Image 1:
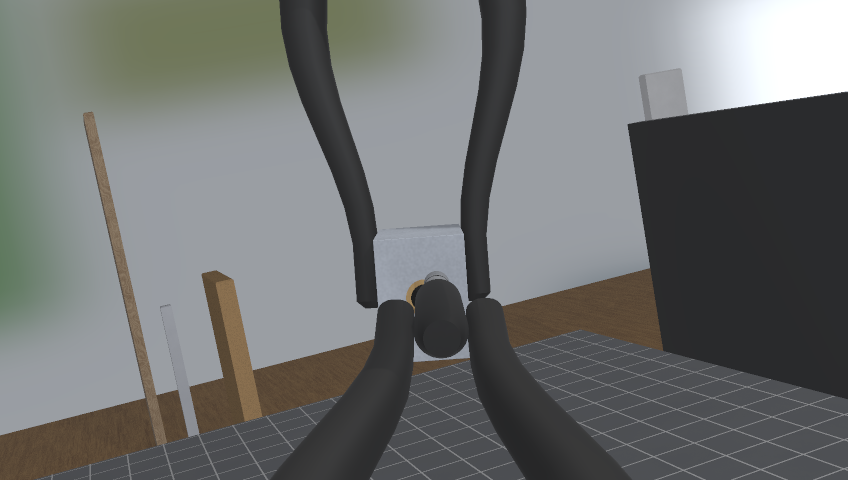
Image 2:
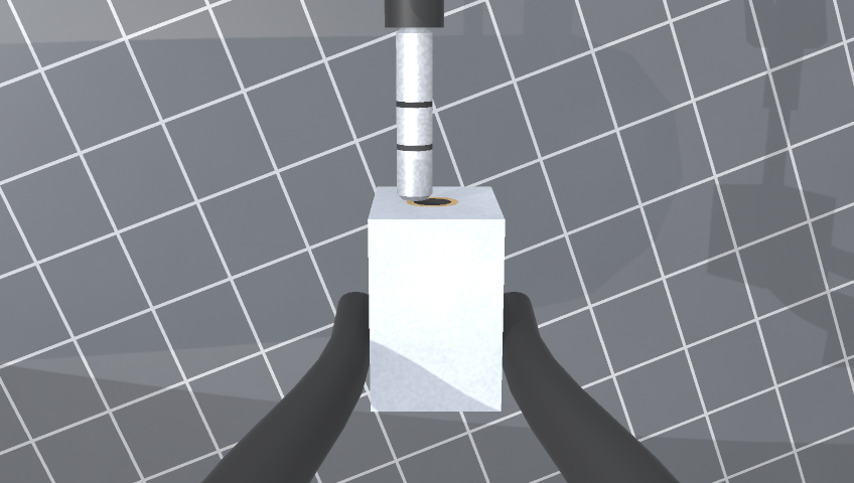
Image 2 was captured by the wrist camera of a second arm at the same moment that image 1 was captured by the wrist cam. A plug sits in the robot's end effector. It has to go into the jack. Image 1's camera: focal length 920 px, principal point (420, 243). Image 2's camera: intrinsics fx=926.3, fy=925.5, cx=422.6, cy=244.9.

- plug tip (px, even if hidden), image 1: (436, 282)
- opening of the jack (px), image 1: (424, 297)
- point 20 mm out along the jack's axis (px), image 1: (425, 311)
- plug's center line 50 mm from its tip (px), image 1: (439, 318)
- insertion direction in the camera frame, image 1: [0.00, -0.10, 1.00]
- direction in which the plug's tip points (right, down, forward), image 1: [0.00, -0.10, 1.00]
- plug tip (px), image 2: (414, 198)
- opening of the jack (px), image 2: (432, 201)
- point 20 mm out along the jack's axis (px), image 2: (432, 92)
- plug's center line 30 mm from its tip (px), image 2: (414, 27)
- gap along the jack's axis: 1.3 mm
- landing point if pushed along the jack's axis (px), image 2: (414, 205)
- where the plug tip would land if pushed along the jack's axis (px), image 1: (436, 282)
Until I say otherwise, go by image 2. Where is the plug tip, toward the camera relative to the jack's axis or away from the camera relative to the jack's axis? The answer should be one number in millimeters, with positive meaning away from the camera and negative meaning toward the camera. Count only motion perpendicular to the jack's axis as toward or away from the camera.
-3.8
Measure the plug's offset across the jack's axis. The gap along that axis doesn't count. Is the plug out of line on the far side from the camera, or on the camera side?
On the camera side, 3.8 mm.
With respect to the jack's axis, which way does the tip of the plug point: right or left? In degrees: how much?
0 deg
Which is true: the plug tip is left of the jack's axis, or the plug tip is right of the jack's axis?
left
